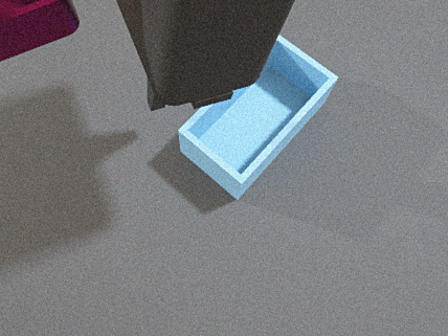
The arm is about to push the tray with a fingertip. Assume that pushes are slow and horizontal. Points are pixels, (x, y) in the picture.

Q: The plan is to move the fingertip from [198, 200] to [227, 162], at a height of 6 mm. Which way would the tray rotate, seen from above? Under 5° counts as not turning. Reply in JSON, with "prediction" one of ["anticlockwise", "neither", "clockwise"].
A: {"prediction": "neither"}
